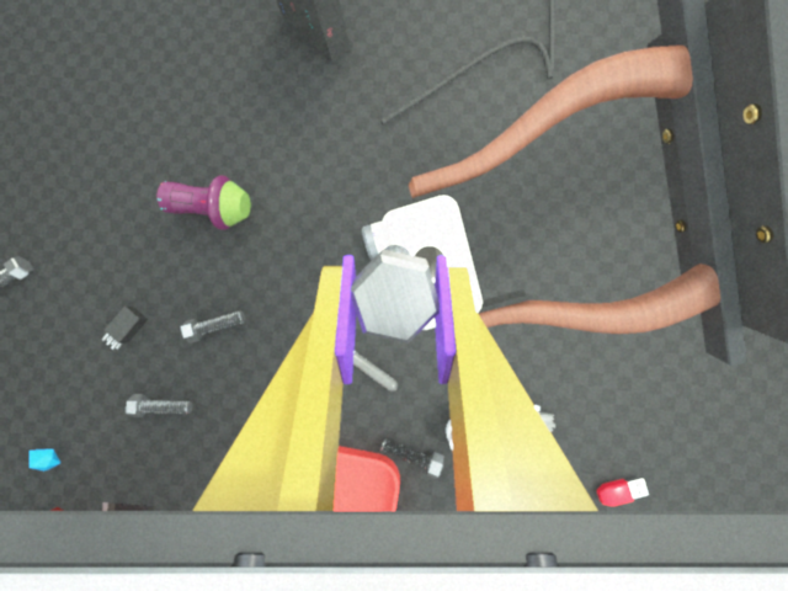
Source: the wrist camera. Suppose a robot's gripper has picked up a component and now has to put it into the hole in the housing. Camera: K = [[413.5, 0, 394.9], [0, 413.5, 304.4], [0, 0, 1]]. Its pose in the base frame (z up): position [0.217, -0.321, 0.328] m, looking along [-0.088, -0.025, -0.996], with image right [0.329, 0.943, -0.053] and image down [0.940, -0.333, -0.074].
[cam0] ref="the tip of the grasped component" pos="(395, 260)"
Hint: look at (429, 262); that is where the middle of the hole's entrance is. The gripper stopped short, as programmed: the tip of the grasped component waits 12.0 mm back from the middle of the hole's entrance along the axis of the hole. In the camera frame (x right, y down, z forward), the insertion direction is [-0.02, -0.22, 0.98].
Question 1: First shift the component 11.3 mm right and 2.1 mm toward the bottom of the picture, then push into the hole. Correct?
No. Swing the component's back end 3.1° toward the top of the picture, pivoting on its leading end. Then make that move, and push it straight in.
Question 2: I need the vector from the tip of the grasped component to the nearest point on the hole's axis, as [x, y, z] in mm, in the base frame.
[5.5, 9.9, -1.4]
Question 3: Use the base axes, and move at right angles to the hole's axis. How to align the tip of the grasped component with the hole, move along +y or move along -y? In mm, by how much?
+y, 9.9 mm
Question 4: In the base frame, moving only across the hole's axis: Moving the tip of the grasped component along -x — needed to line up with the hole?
No
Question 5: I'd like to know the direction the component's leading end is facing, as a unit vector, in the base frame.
[-0.34, 0.07, -0.94]
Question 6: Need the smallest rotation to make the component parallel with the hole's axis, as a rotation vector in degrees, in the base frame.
[-2, -3, 1]
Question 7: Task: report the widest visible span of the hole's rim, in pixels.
34 px
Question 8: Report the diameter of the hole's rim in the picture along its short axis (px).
33 px
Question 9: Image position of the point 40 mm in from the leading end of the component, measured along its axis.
(395, 293)
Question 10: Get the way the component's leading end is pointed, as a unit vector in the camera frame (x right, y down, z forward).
[0.00, -0.27, 0.96]
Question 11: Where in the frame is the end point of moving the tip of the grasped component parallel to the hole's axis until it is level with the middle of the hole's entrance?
(394, 255)
